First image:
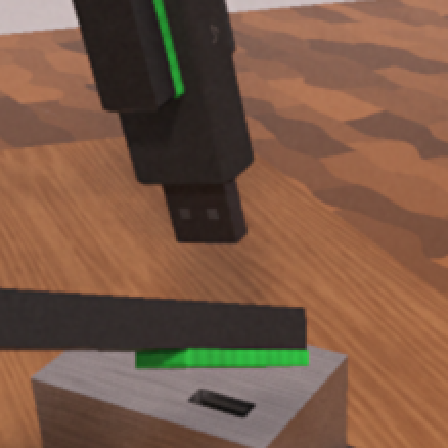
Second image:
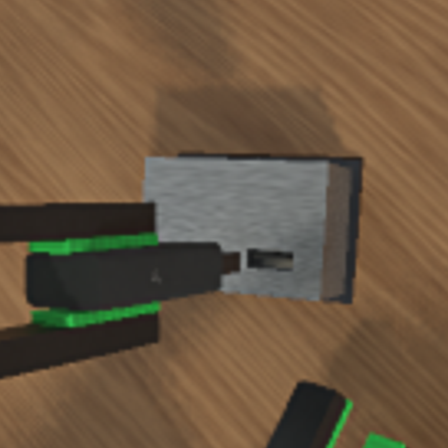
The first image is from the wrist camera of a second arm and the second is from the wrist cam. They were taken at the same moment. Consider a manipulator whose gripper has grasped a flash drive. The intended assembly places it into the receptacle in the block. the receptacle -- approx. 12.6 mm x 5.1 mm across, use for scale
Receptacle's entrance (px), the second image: (269, 260)
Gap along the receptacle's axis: 33.8 mm
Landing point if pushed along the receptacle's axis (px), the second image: (268, 257)
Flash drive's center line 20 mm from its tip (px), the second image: (162, 268)
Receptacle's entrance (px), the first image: (221, 403)
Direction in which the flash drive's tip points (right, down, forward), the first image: [0.18, 0.83, 0.52]
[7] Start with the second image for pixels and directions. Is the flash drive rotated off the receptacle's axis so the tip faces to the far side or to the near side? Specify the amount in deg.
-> 10° to the near side
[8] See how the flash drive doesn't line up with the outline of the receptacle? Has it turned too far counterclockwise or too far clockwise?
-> counterclockwise
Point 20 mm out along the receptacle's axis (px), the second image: (241, 262)
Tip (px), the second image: (217, 261)
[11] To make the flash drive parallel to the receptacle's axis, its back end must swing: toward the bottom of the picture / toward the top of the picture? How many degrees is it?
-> 1° up
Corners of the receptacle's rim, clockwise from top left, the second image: (247, 248), (293, 251), (292, 271), (246, 268)
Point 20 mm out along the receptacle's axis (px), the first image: (215, 310)
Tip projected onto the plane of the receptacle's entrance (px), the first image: (222, 400)
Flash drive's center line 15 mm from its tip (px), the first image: (192, 155)
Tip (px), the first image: (212, 238)
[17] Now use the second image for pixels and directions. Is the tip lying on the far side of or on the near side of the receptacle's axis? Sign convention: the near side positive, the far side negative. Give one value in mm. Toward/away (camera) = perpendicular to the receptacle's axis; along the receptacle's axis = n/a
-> -0.1
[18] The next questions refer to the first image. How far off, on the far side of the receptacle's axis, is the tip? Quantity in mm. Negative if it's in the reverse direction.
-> 0.8
